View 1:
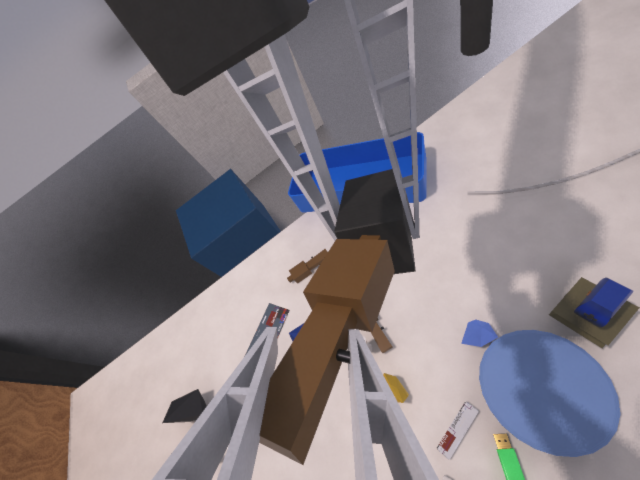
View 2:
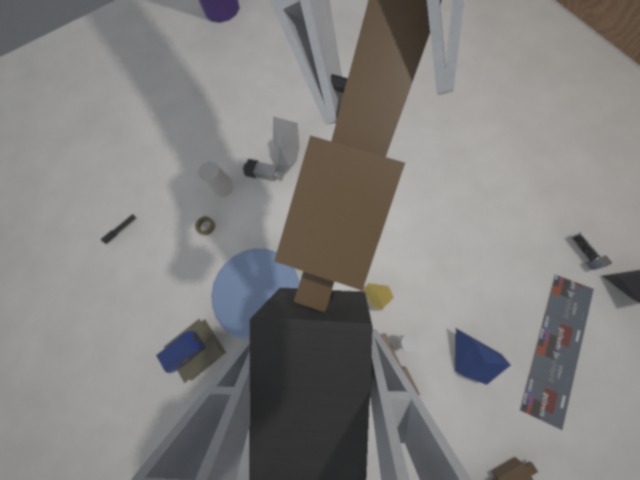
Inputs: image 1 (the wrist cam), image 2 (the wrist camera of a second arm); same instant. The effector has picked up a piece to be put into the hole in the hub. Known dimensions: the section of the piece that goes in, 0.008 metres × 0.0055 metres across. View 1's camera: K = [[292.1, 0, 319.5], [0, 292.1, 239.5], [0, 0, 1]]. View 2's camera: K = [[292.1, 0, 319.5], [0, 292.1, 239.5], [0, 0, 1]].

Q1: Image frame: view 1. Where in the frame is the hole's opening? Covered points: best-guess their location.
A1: [380, 265]
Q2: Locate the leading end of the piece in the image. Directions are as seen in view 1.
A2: [372, 240]
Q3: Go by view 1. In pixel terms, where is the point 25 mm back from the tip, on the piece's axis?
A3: [350, 284]
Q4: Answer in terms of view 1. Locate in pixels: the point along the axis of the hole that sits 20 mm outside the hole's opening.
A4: [379, 300]
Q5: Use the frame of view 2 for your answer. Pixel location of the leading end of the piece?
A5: [311, 303]
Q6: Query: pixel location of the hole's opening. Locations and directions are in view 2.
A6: [318, 294]
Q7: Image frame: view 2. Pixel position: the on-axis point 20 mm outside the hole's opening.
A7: [320, 229]
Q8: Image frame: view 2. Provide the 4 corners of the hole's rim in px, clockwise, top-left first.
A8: [306, 291], [333, 292], [332, 298], [303, 296]
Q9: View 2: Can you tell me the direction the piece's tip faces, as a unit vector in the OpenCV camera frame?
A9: [-0.29, 0.95, 0.14]
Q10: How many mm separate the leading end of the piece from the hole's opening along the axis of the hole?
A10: 2 mm
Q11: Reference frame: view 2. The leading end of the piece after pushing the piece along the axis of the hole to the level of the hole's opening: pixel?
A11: [310, 311]
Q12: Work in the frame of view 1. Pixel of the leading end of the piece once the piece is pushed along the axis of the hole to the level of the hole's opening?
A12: [372, 237]
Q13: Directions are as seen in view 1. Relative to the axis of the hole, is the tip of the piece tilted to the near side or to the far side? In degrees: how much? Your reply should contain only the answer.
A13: Near side, 3°
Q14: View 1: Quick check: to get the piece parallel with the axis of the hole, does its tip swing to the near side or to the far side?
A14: Far side
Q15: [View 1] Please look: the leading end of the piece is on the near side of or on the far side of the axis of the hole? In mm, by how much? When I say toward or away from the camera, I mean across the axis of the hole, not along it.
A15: Near side, 16 mm
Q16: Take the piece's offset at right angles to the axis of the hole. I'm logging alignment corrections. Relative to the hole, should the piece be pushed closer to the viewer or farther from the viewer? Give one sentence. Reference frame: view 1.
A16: It should be pushed farther from the viewer.
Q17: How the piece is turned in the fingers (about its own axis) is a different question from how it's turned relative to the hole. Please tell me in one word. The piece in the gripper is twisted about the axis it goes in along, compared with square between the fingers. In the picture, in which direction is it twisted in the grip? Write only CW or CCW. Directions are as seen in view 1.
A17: CCW
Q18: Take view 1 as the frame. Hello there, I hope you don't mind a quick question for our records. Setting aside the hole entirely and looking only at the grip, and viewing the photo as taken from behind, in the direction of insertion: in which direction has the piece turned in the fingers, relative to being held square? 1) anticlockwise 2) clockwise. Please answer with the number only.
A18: 1
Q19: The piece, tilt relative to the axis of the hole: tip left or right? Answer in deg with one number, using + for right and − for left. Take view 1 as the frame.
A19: 16
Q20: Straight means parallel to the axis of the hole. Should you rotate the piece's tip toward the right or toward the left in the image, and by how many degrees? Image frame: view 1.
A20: Toward the left, 16°
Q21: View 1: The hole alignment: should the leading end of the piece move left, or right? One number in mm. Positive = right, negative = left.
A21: 4
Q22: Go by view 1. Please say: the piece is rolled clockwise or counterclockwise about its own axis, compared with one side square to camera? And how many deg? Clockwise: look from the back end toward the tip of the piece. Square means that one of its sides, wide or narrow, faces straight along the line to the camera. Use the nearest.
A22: Counterclockwise, 32°
